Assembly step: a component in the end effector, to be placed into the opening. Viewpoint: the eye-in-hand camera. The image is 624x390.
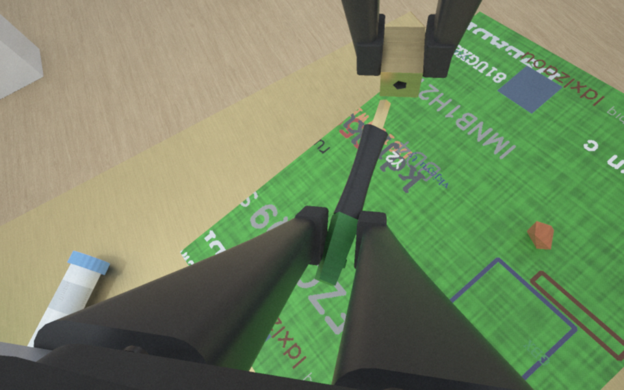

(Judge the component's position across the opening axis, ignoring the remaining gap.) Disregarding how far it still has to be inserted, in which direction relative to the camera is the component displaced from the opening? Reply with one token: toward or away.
away
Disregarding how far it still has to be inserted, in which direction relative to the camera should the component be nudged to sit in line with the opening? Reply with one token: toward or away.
toward
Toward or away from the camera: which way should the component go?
Toward the camera
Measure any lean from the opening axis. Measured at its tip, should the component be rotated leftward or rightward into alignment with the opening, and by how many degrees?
Leftward, 12°
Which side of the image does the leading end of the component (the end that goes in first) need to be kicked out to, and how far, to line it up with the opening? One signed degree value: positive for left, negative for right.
12°
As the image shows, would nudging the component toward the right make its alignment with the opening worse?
No
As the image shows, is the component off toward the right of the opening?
No
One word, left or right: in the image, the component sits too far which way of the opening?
left
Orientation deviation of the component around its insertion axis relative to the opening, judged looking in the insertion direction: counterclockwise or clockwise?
clockwise
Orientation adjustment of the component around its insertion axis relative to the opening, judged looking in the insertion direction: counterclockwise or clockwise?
counterclockwise
